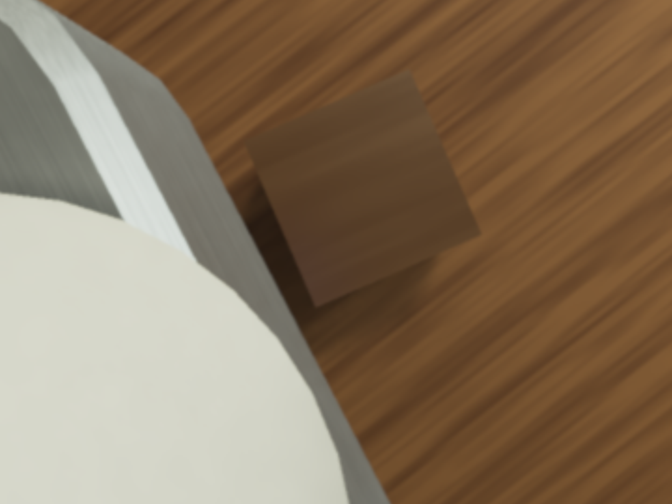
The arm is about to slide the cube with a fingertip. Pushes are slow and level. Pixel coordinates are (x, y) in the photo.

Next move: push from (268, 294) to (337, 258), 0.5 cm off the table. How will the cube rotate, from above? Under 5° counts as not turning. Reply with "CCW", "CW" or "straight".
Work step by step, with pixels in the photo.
In the photo, it goes mostly right.
The center of mass is at (362, 190).
The push's line passes below the center of mass.
Pushing right, below the center of mass, turns it counterclockwise.
Answer: CCW
